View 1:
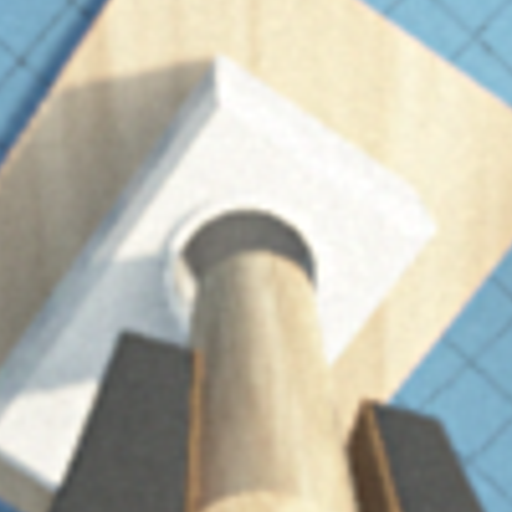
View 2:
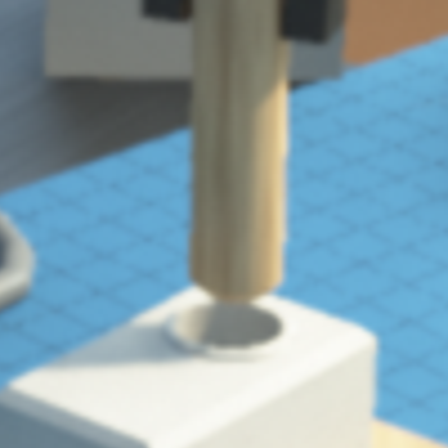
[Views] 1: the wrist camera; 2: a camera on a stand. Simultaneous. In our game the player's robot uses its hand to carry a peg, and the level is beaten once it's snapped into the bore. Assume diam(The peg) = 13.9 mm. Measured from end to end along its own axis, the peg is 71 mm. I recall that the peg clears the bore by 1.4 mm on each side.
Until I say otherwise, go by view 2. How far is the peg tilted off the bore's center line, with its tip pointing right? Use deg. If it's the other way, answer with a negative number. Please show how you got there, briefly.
Tip at [235, 288]
30 mm back along its center line: [239, 102]
If it were straight, that would be at [240, 102]
The difference has a component of 1.5 px left
At about 6.85 px/mm, that's 1.5 / 6.85 = 0.2 mm
Its back end leans asin(0.2 / 30) = 0° that way
=> 0
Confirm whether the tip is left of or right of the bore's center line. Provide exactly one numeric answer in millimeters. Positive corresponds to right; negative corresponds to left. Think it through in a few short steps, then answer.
Tip at [235, 288], bore at [229, 324]
Gap along the axis ≈ 6.8 mm
Pushed straight in, it lands at [234, 329]
Its miss has a component of 4.9 px right
Scale that way ≈ 6.7 px/mm
Offset = 4.9 / 6.7 = 0.7 mm
=> +0.7
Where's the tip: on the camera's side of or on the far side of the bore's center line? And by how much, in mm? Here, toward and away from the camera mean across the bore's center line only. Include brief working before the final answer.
View 2: tip at [235, 288], bore at [229, 324]
View 1: tip at [253, 308], bore at [245, 278]
Let g be the gap along the axis, d the offset away from view 2's camera, and s the offset to the right in view 2
s ≈ 0.7 mm
In view 2 it looks 5.3 mm out along the axis: 0.9 g + 0.44 d = 5.3
In view 1 it looks 3.4 mm out along the axis: 0.26 g - 0.96 d + 0.03 s = 3.4
Solving: g = 6.7 mm, d = -1.7 mm
=> 1.7 mm to the camera's side
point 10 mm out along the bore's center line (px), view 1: [247, 302]
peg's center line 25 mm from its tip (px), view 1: [256, 379]
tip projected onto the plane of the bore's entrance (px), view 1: [252, 291]
